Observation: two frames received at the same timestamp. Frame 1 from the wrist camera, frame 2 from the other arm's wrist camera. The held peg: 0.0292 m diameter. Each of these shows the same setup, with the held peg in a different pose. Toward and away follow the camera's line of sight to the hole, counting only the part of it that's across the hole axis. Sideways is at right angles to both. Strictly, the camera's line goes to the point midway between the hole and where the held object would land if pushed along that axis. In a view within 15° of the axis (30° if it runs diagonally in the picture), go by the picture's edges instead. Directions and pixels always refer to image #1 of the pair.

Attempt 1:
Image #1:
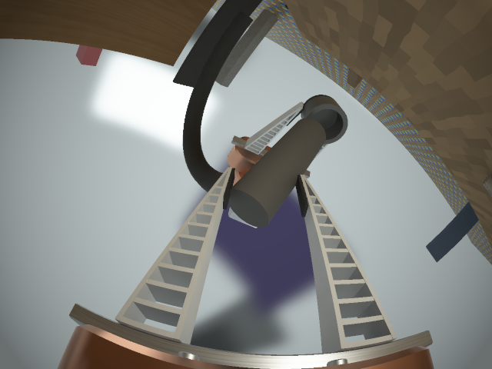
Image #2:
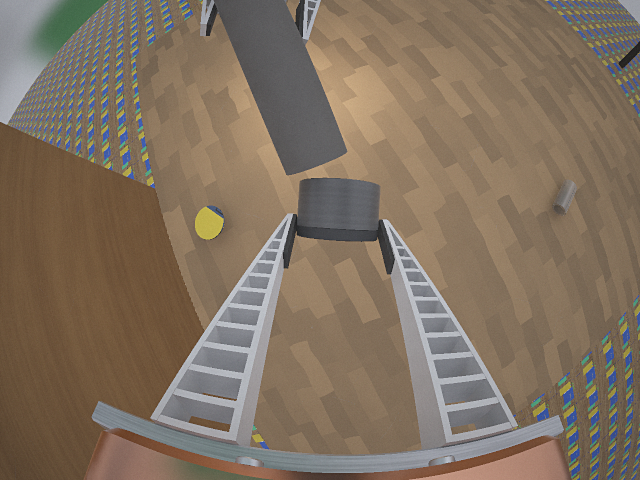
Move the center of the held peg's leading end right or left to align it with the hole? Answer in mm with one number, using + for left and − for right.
-17.0
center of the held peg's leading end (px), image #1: (309, 133)
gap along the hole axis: 7.5 mm

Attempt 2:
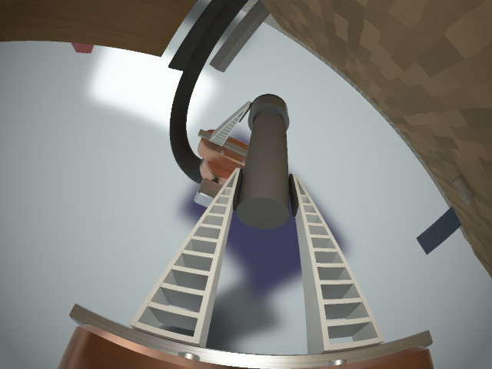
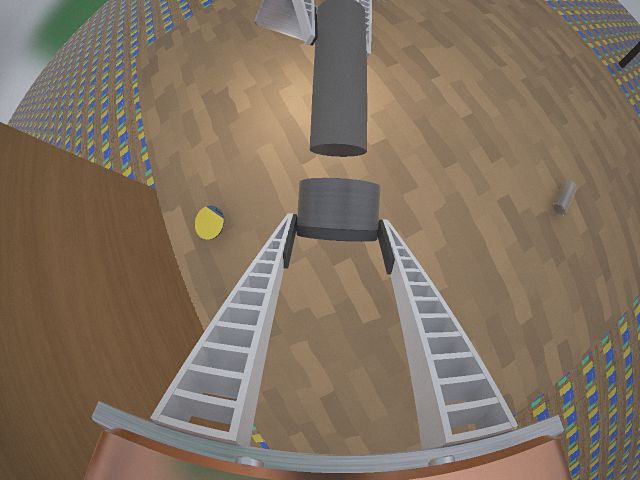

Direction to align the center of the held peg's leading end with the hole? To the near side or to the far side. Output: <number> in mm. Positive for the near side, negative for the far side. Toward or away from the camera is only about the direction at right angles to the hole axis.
-4.7

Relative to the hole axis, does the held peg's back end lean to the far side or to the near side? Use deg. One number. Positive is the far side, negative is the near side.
0

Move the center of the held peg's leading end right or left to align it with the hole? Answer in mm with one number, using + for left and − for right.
0.8
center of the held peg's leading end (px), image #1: (269, 127)
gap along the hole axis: 17.6 mm

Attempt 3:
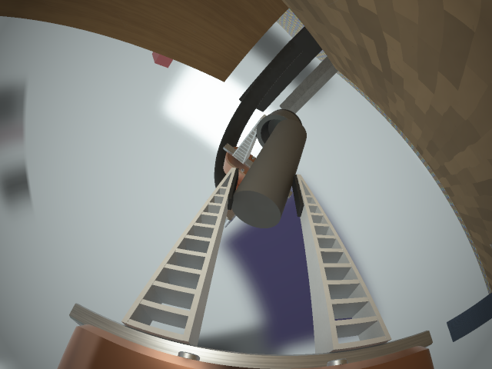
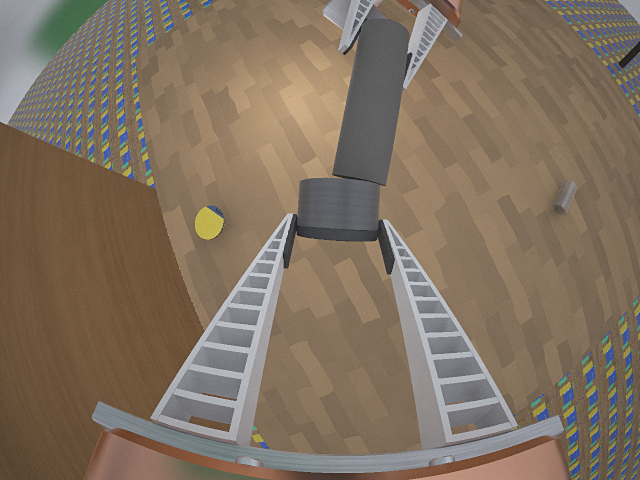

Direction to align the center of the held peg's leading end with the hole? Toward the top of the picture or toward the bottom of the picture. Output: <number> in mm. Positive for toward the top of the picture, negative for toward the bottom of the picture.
-4.5

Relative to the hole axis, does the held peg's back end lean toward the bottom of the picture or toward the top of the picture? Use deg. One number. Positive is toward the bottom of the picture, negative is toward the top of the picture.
8

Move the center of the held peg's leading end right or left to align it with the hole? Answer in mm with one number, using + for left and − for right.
14.4
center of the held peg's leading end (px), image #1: (290, 134)
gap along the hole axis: 4.0 mm

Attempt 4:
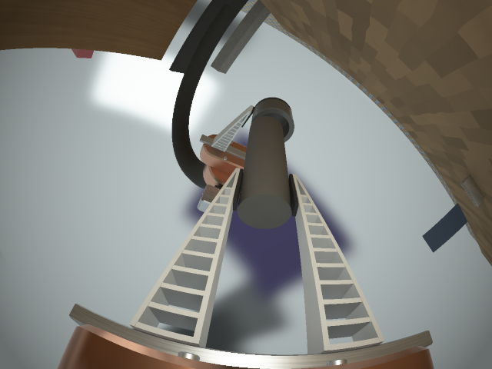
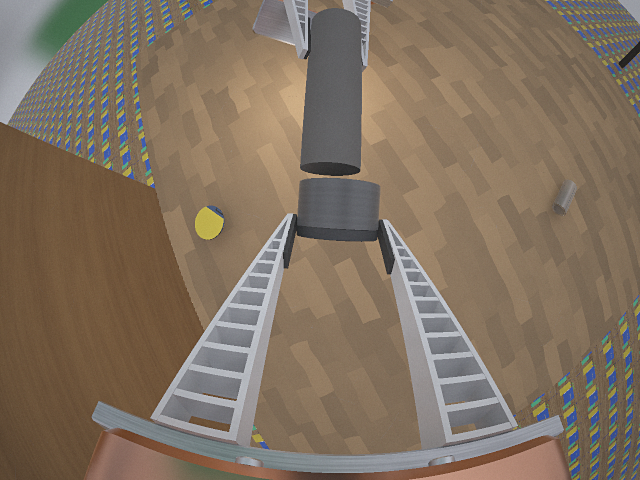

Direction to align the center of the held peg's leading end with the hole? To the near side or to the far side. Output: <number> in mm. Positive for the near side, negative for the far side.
-0.4

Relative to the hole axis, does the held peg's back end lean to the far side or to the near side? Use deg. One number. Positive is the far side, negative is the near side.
-3

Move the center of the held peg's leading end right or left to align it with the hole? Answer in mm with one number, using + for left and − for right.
-5.6
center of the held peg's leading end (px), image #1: (266, 130)
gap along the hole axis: 6.3 mm

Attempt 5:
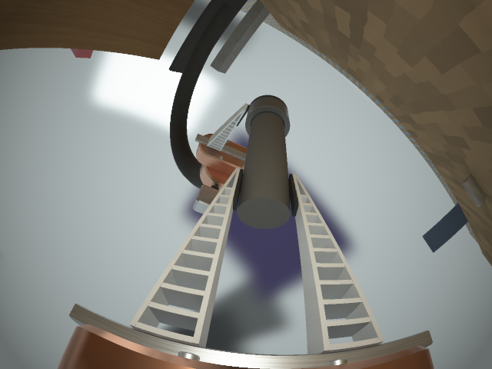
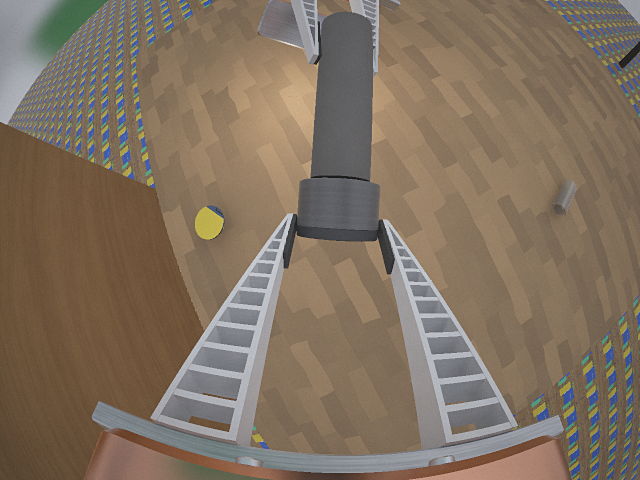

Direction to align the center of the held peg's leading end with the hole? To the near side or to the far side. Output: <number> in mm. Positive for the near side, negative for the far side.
0.0

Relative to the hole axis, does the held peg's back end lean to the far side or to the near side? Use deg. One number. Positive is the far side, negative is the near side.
0

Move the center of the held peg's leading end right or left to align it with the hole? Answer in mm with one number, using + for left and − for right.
0.0
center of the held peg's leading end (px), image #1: (267, 127)
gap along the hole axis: 1.8 mm
